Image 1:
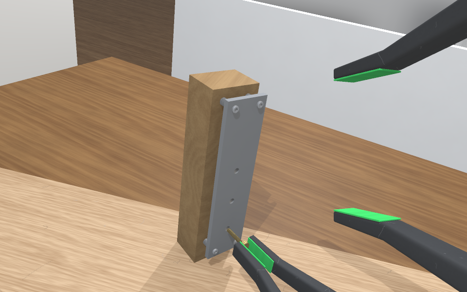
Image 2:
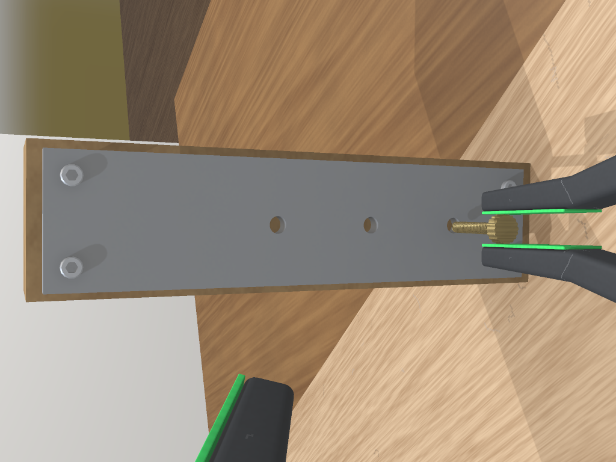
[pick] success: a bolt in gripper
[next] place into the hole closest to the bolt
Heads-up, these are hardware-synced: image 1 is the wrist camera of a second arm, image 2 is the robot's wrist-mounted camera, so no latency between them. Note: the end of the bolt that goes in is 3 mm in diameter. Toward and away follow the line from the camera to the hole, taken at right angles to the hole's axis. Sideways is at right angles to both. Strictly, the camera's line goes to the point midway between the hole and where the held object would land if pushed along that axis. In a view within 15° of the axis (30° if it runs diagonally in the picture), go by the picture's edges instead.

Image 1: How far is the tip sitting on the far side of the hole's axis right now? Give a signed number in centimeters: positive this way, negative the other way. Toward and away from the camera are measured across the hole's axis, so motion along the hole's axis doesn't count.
-0.05
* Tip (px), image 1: (228, 229)
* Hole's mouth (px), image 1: (227, 228)
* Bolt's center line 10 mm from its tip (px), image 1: (236, 238)
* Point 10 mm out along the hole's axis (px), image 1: (235, 237)
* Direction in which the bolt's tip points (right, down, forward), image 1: [-0.60, -0.46, 0.66]
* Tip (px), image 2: (456, 227)
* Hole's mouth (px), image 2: (453, 225)
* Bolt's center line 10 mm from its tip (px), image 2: (480, 228)
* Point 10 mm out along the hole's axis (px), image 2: (477, 226)
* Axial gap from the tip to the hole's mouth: 0.15 cm
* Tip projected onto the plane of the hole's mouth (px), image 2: (452, 226)
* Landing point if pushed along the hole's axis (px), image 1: (227, 228)

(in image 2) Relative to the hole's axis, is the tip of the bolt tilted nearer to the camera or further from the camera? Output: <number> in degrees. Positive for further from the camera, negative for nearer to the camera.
0.0

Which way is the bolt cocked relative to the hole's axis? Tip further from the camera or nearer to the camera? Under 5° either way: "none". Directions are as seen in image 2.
none
